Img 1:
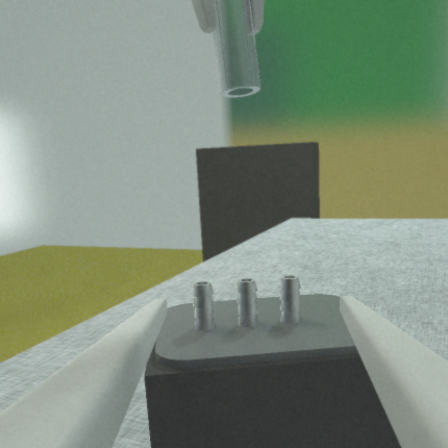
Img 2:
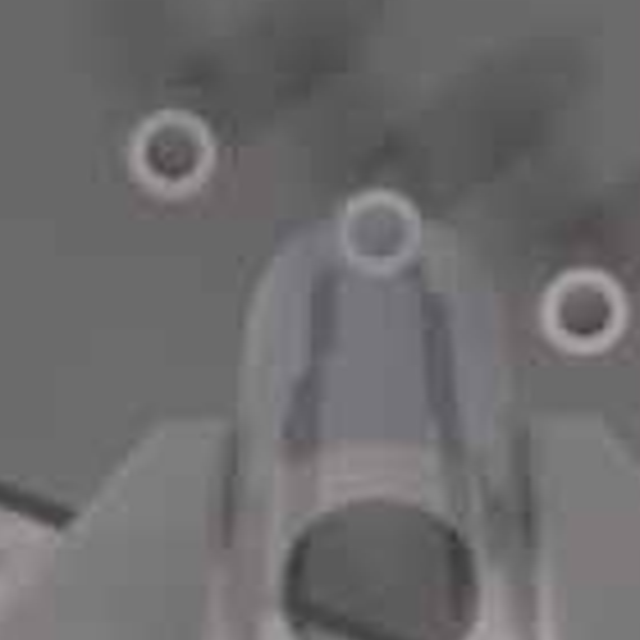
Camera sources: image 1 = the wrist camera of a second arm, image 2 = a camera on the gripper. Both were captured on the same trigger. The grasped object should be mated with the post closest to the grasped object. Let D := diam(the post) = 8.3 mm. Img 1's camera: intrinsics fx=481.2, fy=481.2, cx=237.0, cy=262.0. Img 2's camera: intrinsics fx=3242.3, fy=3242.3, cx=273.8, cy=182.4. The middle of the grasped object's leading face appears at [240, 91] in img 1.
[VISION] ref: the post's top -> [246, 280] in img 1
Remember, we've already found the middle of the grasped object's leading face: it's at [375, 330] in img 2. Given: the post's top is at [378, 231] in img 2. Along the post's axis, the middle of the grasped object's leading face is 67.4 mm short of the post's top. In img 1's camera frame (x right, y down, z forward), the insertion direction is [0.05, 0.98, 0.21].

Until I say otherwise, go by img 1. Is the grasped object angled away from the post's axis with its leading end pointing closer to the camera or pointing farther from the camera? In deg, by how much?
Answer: closer, 7°
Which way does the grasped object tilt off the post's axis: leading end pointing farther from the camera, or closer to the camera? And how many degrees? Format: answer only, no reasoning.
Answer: closer, 7°
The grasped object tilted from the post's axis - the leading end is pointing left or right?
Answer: right
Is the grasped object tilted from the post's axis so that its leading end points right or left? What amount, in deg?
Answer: right, 5°
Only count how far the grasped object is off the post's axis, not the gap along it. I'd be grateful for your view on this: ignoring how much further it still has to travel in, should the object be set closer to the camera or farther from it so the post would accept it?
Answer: farther
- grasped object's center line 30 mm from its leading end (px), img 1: [229, 1]
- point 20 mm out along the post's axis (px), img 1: [244, 227]
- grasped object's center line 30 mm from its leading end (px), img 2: [379, 526]
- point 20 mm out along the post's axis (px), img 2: [375, 268]
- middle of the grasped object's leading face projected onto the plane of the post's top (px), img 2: [386, 189]
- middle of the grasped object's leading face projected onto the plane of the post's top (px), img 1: [249, 282]
